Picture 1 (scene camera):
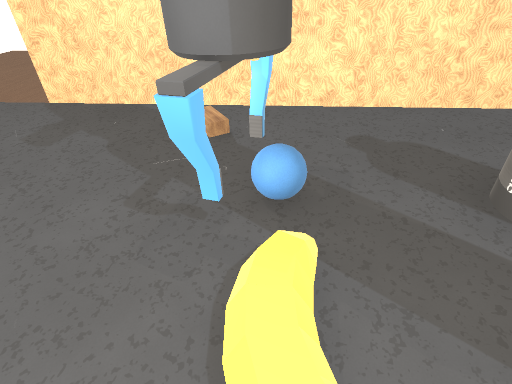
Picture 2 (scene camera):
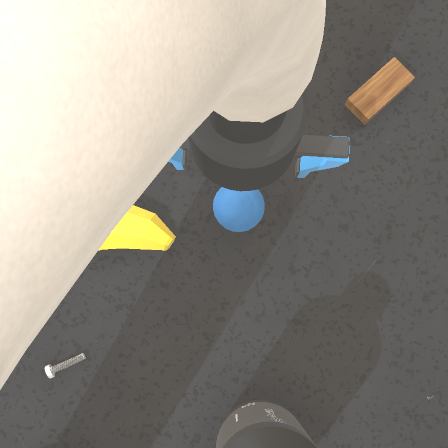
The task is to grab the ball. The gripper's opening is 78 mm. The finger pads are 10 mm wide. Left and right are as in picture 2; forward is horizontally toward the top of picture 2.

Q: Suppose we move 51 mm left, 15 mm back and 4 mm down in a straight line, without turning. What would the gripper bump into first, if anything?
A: The ball
